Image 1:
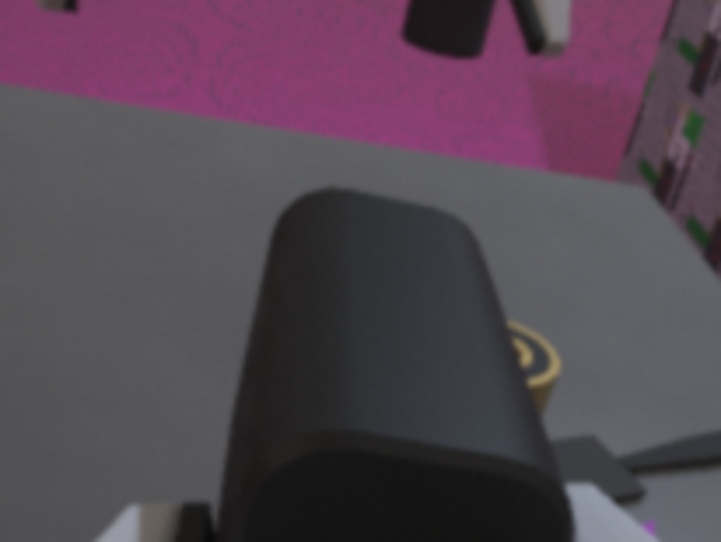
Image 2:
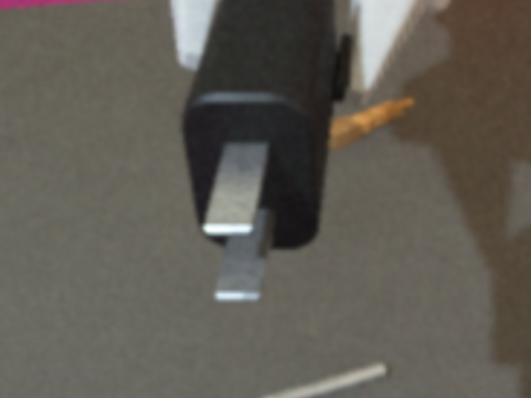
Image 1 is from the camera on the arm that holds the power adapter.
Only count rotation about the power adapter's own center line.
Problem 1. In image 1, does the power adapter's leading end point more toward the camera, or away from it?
away
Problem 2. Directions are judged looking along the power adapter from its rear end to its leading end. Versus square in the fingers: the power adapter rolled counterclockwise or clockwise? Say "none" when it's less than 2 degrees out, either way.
clockwise
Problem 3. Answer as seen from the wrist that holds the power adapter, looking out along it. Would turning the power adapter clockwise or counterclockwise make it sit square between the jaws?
counterclockwise
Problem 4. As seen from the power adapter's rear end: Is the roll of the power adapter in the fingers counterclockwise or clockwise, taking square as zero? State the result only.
clockwise
